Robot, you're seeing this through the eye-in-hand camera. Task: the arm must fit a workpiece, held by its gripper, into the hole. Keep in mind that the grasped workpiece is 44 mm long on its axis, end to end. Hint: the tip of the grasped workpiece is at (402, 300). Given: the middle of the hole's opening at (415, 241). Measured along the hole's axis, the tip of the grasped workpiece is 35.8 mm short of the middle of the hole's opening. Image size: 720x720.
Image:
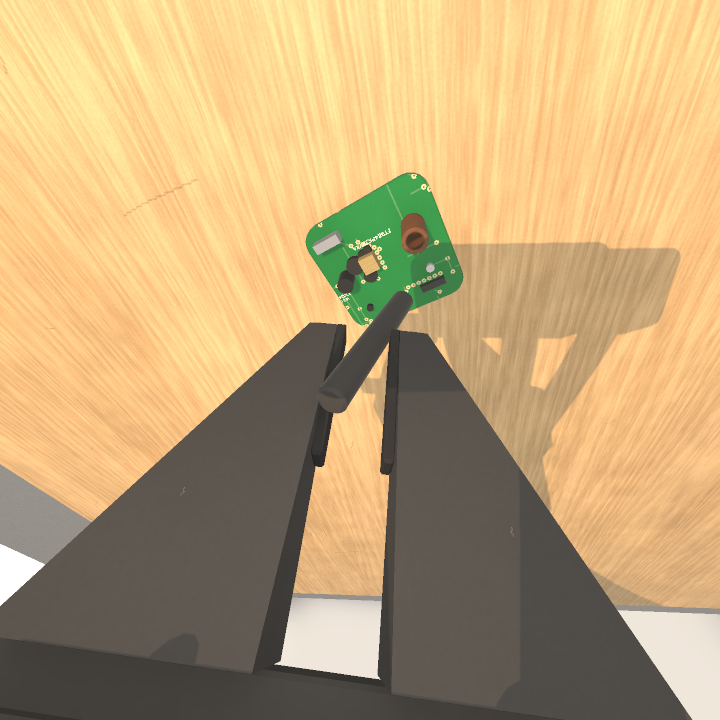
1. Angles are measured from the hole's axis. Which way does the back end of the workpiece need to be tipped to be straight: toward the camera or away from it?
The back end needs to be tipped away from the camera.

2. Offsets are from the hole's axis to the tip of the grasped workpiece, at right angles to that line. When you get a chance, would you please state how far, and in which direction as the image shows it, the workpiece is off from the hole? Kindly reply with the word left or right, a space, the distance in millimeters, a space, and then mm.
left 5 mm

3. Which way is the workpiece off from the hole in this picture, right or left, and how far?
Left, 5 mm

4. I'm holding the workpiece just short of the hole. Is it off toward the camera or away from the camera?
It's off away from the camera.

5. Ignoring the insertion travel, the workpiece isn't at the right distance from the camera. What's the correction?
Bring it closer to the camera.

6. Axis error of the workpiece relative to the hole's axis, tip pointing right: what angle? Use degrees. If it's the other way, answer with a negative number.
17

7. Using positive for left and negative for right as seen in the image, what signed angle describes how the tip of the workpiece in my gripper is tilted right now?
-17°

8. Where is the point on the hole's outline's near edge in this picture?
(414, 232)

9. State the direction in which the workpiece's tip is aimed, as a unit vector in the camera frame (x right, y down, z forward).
[0.38, -0.53, 0.76]

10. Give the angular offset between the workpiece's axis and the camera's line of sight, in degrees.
28

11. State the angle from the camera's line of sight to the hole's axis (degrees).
22

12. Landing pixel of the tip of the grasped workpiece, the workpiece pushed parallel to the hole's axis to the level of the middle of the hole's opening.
(400, 247)

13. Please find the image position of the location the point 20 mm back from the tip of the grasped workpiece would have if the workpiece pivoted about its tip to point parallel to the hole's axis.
(405, 345)
